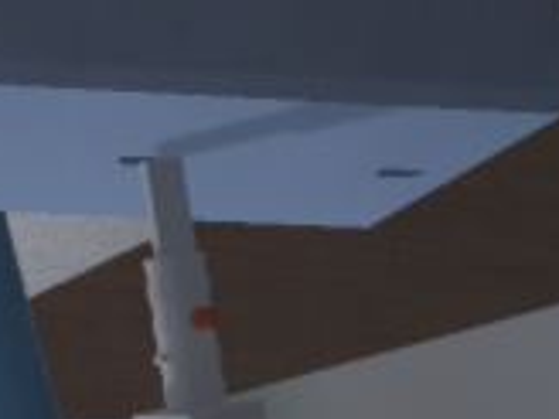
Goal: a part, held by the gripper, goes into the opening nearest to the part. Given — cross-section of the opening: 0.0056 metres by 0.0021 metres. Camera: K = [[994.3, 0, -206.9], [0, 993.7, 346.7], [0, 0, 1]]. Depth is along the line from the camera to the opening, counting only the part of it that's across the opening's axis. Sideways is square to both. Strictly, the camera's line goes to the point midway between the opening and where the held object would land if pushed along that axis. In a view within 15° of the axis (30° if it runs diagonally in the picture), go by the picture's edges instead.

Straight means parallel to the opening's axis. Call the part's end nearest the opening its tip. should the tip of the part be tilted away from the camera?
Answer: yes
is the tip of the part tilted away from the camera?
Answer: no
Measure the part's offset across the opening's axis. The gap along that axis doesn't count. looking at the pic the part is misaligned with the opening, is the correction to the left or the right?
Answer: to the left
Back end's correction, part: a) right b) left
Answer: b
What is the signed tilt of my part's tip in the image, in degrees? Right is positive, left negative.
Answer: -4°
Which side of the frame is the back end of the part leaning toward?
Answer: Right
